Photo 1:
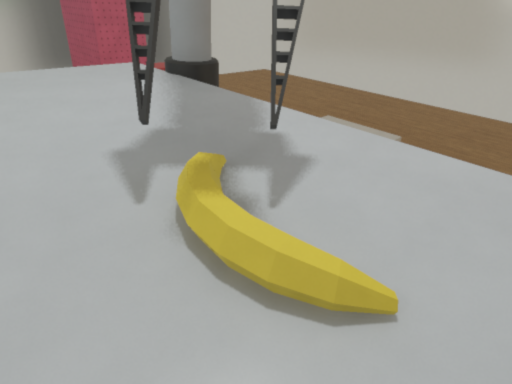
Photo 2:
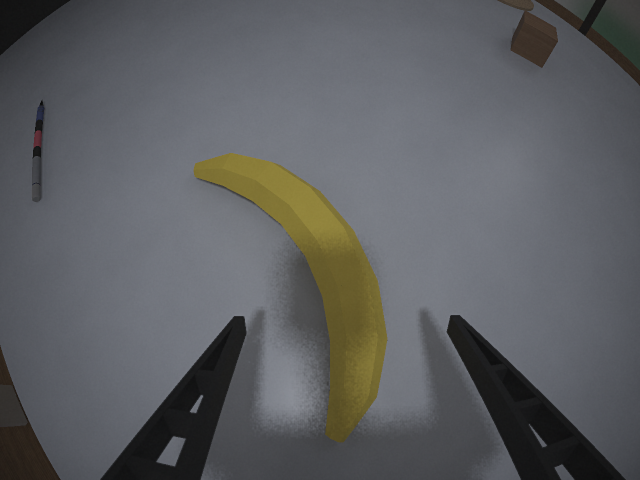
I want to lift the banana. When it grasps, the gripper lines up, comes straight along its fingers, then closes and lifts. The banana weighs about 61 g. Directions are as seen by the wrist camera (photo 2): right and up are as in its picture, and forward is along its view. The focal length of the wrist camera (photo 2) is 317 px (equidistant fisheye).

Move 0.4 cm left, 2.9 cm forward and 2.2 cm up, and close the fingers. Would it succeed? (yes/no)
no

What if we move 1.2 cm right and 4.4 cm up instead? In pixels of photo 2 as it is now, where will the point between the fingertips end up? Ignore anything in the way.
[386, 193]

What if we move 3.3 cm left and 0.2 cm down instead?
[250, 331]

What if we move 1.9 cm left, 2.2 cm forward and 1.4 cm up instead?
[296, 279]

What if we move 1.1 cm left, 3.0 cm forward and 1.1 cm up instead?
[316, 283]

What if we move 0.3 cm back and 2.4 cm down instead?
[348, 395]

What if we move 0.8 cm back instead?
[352, 334]

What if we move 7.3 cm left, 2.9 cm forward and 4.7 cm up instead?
[179, 199]
